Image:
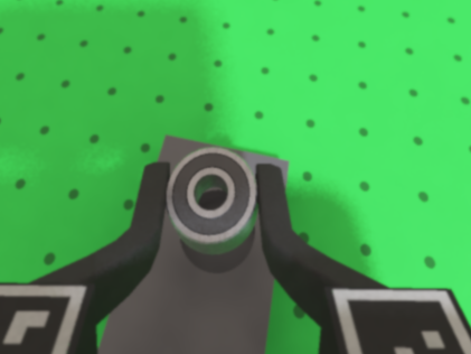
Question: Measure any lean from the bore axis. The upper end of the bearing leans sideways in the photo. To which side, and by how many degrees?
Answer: Left, 4°
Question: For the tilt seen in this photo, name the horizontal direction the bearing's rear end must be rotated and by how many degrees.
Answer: Right, 4°
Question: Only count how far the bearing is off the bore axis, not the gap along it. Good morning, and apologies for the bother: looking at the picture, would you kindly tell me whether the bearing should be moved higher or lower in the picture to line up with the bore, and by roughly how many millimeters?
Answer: Higher, by 1.9 mm
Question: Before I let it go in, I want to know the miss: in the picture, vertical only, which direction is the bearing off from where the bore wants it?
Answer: Down
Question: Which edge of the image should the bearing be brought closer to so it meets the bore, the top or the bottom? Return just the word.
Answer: top
